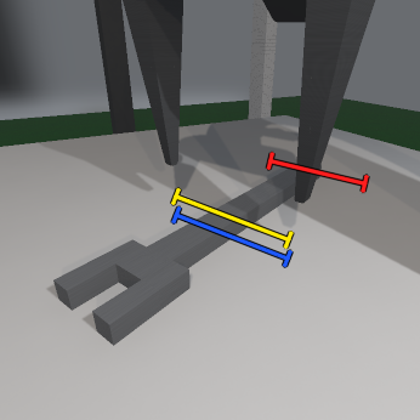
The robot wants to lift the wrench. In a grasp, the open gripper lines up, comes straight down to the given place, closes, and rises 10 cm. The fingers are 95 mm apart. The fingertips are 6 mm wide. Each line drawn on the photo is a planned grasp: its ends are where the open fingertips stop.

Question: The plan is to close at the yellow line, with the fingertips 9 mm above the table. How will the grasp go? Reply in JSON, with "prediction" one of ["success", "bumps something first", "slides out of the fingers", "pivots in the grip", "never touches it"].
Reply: {"prediction": "success"}
